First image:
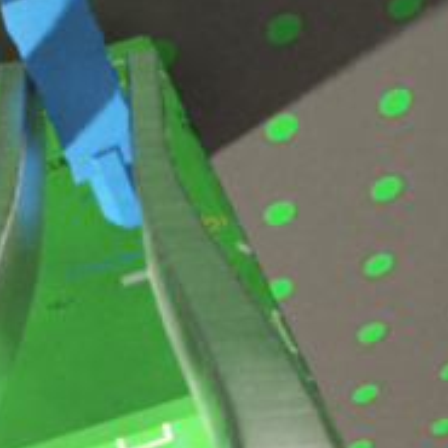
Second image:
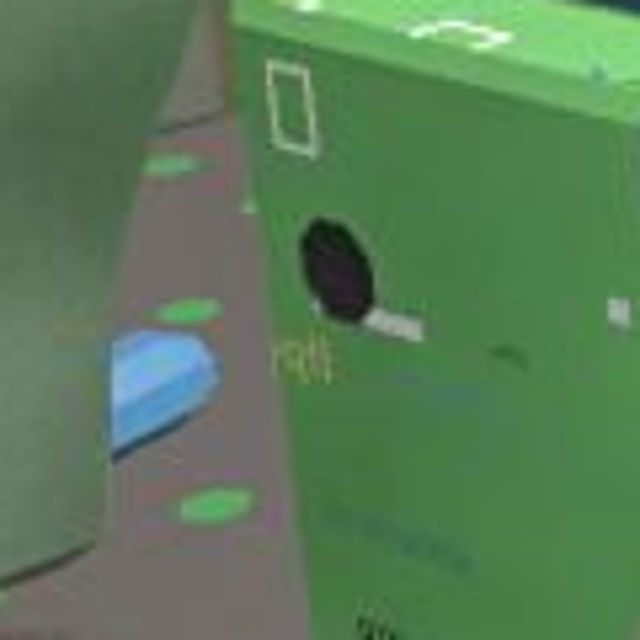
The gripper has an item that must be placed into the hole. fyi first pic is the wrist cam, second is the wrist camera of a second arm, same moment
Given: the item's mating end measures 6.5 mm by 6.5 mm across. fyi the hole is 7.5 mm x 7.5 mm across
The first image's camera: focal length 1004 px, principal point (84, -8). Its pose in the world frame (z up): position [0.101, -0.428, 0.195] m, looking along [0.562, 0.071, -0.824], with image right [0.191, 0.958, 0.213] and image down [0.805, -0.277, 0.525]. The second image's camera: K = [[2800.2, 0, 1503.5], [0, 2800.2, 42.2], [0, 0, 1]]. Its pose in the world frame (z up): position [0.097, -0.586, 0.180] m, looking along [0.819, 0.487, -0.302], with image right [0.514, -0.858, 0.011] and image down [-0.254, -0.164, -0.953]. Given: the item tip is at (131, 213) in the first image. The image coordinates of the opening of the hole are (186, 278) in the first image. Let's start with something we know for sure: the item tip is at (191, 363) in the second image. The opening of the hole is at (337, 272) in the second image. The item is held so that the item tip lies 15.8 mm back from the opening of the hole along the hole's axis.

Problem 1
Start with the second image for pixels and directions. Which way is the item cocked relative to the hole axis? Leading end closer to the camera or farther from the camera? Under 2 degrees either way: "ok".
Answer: farther
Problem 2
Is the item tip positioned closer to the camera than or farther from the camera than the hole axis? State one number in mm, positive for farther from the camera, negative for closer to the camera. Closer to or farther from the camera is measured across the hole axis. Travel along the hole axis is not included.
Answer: -5.0
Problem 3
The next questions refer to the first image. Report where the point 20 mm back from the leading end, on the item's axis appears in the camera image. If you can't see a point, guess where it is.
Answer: (85, 103)
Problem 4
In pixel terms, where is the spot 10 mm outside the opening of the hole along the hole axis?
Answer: (176, 230)
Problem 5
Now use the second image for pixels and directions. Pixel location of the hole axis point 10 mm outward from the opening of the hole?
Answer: (215, 318)
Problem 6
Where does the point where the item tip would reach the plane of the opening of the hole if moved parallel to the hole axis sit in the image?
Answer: (386, 287)
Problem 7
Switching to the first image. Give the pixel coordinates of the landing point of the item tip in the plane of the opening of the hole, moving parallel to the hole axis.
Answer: (149, 289)
